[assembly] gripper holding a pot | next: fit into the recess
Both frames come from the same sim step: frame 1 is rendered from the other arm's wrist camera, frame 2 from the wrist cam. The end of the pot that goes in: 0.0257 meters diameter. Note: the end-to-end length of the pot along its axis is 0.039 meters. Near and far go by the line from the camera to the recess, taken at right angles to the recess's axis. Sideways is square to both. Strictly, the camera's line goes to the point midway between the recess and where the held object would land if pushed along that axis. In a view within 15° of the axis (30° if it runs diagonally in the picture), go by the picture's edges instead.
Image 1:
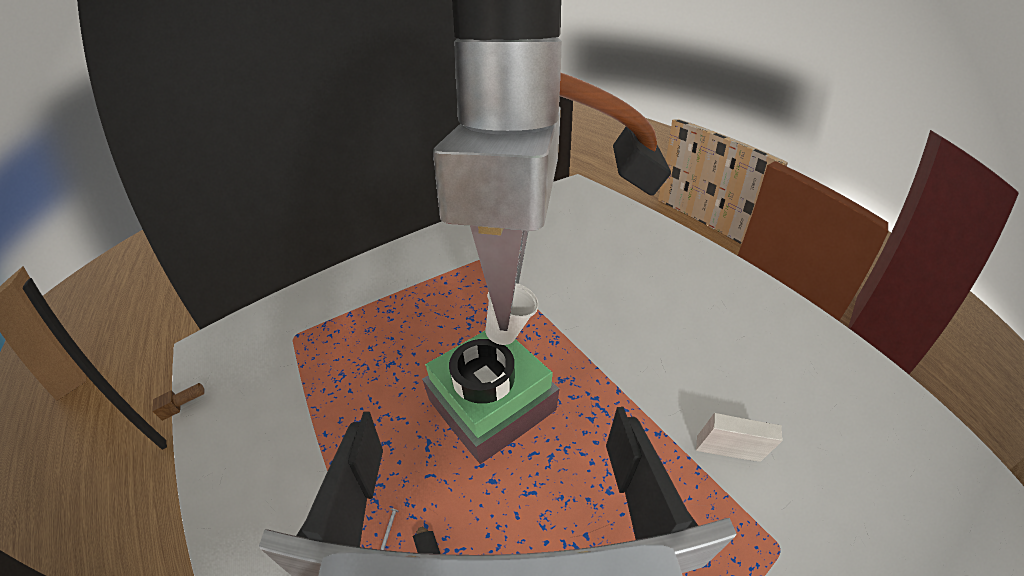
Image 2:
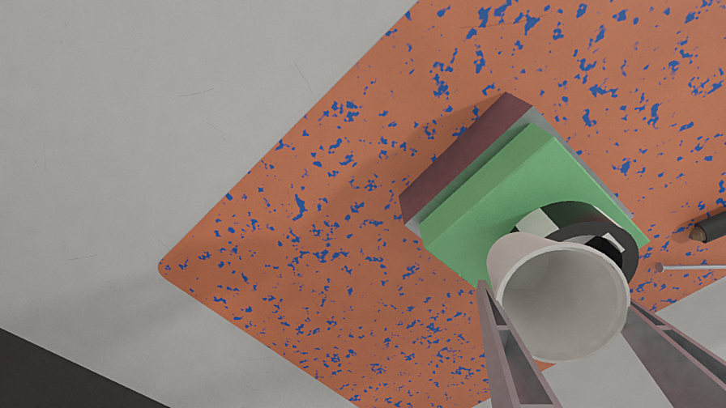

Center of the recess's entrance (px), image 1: (481, 363)
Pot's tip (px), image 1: (500, 333)
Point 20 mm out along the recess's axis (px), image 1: (479, 346)
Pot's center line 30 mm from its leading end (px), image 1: (510, 307)
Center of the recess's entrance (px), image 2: (576, 272)
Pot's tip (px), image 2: (518, 261)
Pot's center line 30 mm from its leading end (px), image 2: (548, 292)
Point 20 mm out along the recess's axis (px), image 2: (603, 304)
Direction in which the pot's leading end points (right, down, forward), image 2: [0.08, -0.19, 0.98]
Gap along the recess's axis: 5.0 mm
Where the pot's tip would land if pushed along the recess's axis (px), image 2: (513, 254)
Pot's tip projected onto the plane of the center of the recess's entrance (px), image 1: (500, 337)

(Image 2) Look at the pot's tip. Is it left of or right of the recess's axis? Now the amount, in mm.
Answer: Left, 16.7 mm

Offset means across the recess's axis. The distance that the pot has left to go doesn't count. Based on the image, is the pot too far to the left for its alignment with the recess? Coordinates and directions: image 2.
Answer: Yes

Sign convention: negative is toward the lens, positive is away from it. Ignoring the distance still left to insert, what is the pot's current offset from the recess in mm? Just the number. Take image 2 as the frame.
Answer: -26.4

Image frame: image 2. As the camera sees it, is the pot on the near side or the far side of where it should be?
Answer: the near side

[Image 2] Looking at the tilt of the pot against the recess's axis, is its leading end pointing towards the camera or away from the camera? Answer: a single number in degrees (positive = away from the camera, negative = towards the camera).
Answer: 16
